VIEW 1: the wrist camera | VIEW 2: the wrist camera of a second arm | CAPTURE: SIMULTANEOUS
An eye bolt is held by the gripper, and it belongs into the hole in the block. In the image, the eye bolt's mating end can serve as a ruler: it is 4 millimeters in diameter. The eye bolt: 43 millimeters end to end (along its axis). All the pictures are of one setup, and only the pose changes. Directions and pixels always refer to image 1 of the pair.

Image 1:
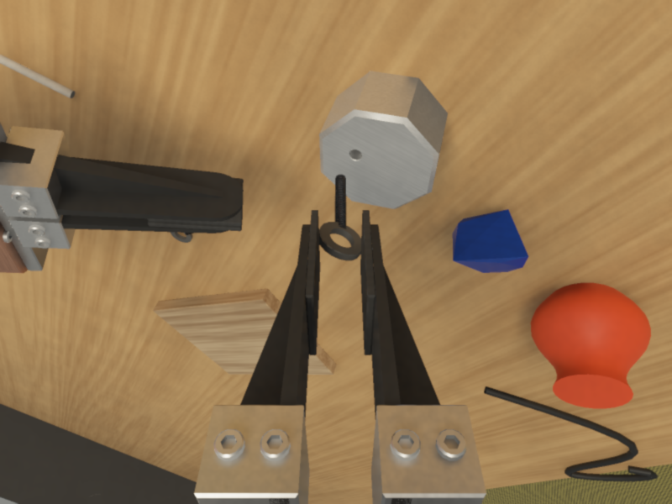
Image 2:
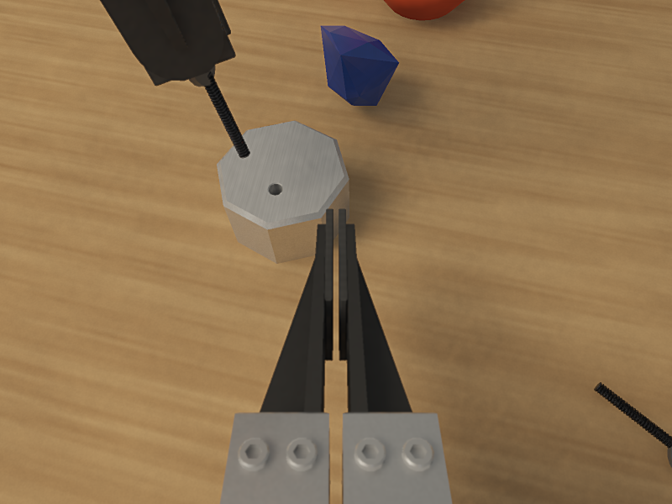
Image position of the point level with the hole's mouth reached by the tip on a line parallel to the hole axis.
[355, 140]

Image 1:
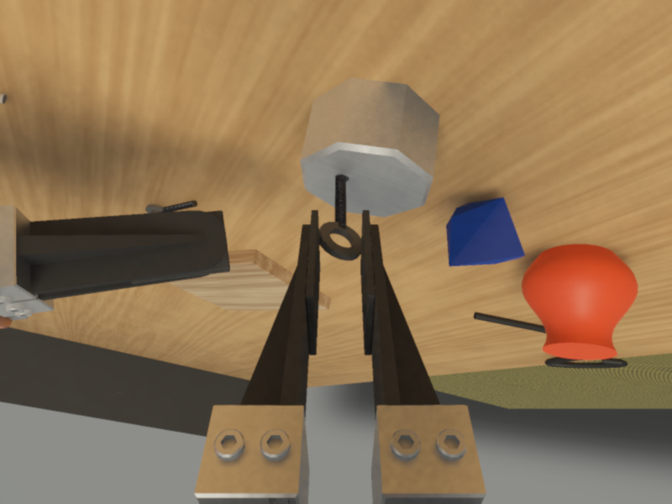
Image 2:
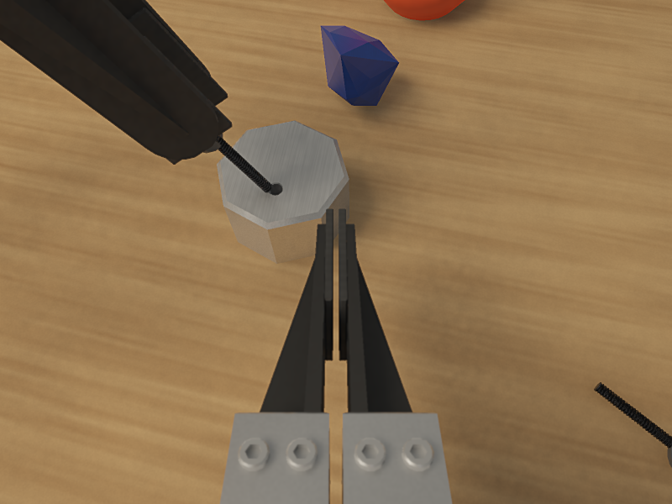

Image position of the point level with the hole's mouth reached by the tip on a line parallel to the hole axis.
[341, 175]

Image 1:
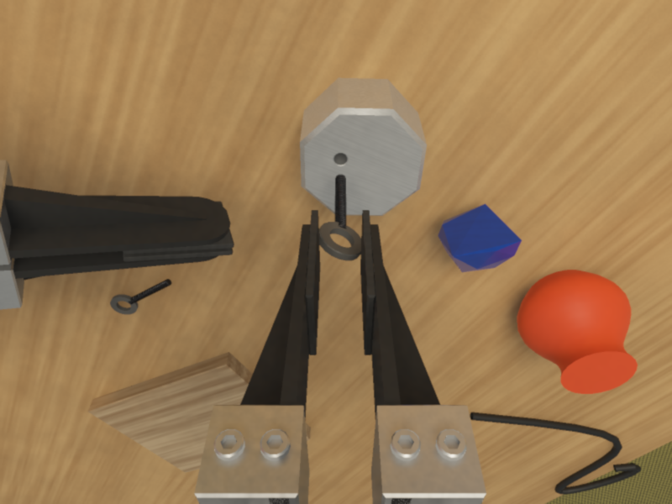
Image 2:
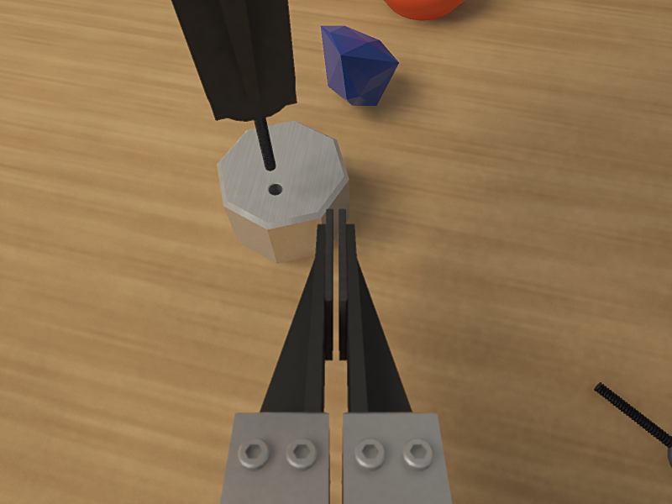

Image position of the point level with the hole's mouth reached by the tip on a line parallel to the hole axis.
[340, 159]

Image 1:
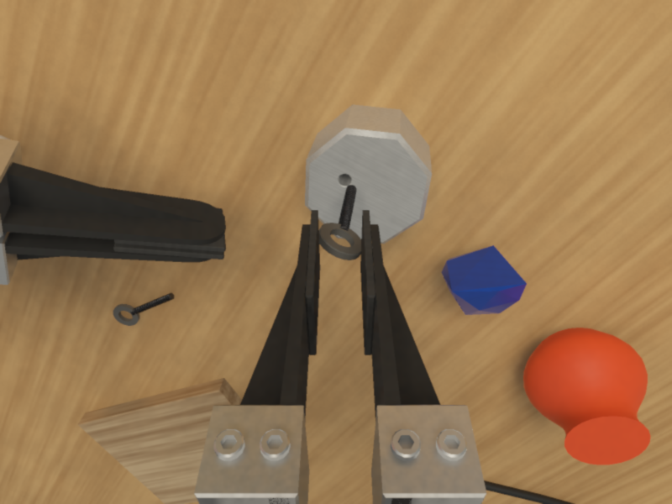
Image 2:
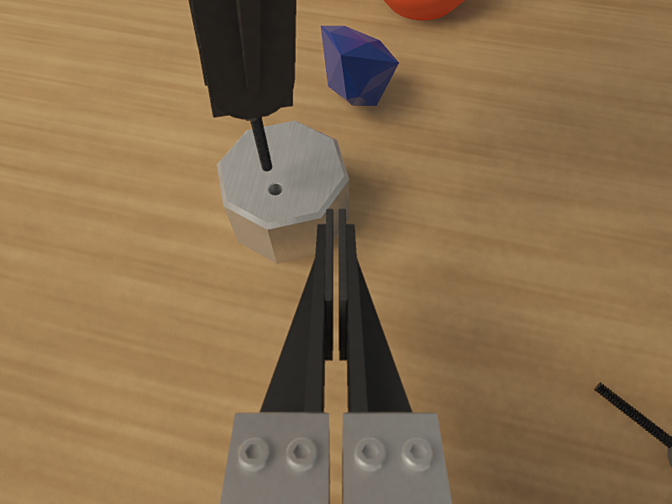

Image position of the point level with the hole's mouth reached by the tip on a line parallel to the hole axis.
[353, 178]

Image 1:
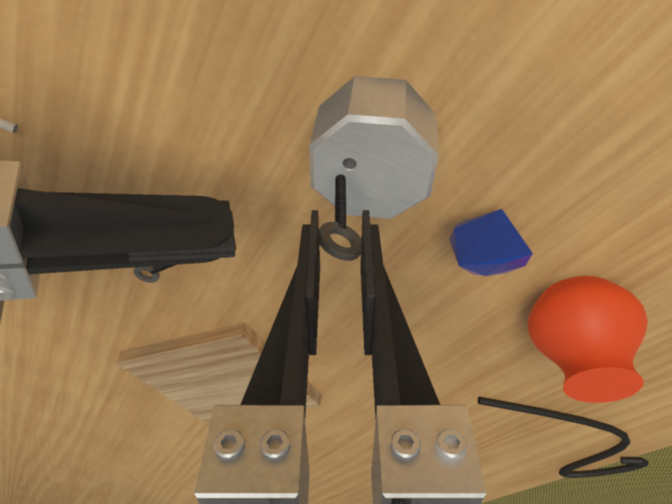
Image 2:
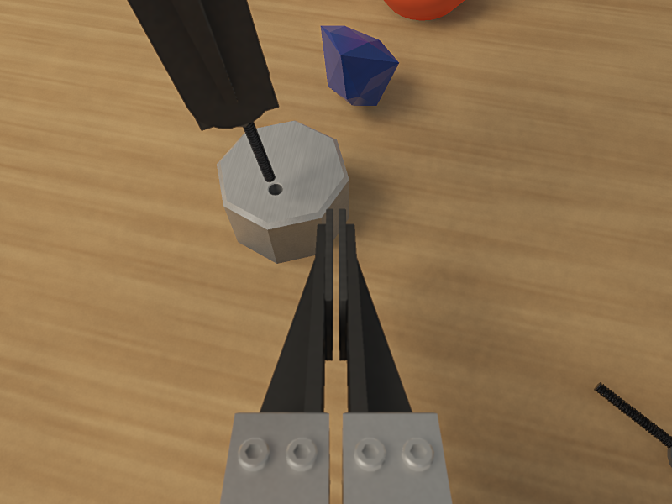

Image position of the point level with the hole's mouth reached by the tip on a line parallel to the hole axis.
[343, 161]
